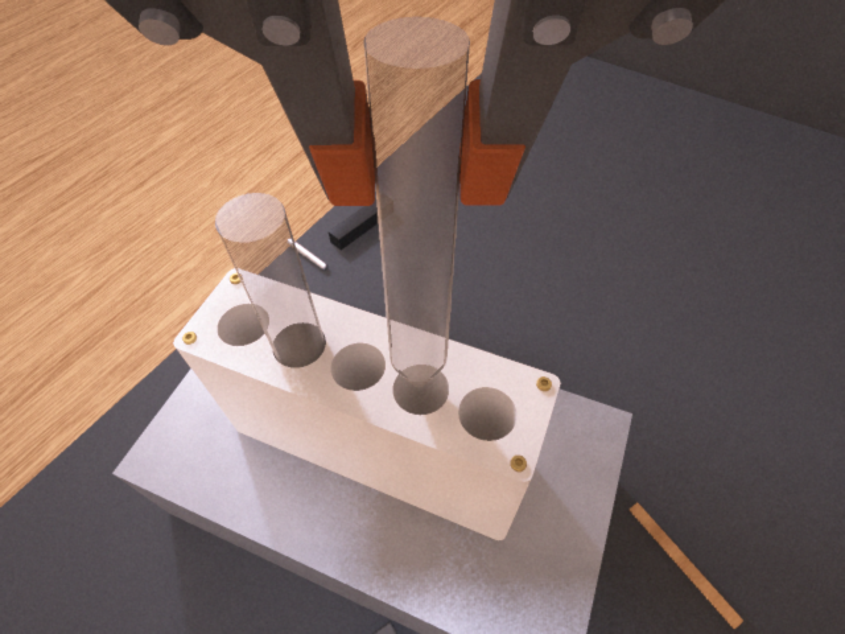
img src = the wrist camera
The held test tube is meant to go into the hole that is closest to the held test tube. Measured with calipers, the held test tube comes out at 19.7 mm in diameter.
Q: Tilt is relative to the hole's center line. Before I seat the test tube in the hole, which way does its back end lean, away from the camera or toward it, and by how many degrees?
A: Away from the camera, by 2 degrees.
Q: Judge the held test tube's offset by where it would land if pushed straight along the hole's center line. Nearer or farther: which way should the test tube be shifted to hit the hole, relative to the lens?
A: Nearer
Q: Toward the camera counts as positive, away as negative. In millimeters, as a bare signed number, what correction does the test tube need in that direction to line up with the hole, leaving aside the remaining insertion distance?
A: 3
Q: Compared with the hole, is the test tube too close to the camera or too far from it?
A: Too far
